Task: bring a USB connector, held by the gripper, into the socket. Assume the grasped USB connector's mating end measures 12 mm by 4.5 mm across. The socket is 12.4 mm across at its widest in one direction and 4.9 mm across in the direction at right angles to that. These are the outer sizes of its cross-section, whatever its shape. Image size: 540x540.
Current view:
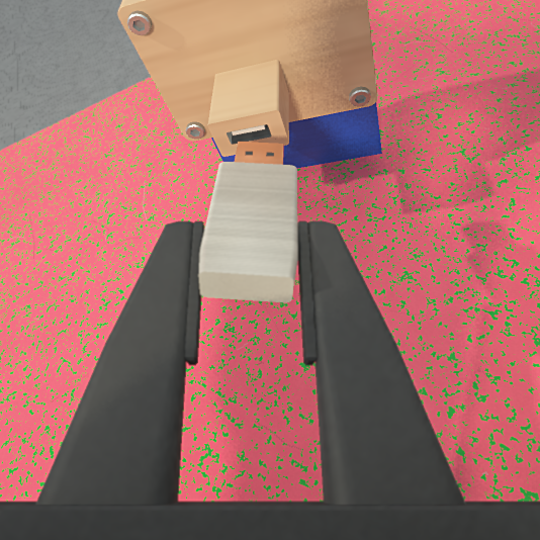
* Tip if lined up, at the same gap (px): (247,162)
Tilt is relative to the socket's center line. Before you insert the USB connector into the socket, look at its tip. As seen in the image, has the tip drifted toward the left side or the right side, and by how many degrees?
The right side, 2 degrees
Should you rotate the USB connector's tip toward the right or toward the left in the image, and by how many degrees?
Toward the left, 2°
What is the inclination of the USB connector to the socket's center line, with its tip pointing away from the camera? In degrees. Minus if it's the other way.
12
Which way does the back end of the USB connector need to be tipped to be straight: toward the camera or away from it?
The back end needs to be tipped away from the camera.
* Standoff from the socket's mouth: 10.9 mm
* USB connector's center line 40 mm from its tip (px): (249,257)
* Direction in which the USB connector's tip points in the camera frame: [0.07, -0.64, 0.77]
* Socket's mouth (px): (248,134)
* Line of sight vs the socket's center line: 43°
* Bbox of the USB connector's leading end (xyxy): [237, 140, 283, 157]
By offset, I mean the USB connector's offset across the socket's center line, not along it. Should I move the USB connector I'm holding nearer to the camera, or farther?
I should move it farther.
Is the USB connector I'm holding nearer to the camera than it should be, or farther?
It's nearer than it should be.
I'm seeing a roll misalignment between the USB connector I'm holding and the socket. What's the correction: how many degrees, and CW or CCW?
17° CCW
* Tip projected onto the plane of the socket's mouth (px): (261,121)
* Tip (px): (260,149)
